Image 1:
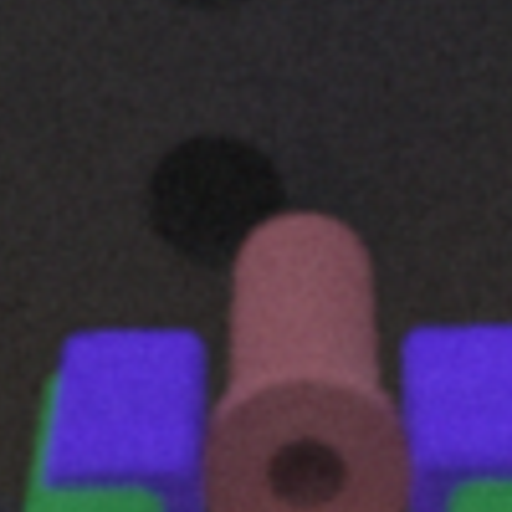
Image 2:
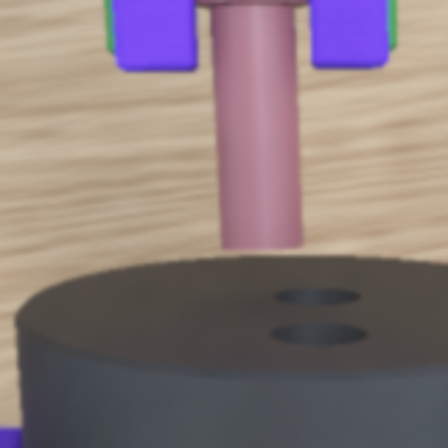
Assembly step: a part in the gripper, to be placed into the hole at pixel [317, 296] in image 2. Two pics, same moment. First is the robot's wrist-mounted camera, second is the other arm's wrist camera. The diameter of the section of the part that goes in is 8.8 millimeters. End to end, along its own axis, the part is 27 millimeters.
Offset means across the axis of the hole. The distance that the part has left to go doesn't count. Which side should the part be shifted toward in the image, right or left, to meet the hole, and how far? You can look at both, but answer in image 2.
Right, 5.7 mm

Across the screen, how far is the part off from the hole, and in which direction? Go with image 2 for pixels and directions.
5.7 mm to the left

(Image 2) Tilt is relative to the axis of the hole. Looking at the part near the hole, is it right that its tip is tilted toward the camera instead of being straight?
Yes

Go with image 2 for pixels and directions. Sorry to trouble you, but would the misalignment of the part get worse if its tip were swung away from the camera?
No

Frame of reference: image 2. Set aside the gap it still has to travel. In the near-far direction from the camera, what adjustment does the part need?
Move it nearer the camera.

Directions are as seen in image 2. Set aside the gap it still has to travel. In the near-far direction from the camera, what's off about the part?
It's too far from the camera.

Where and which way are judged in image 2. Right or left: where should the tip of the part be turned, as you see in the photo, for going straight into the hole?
left
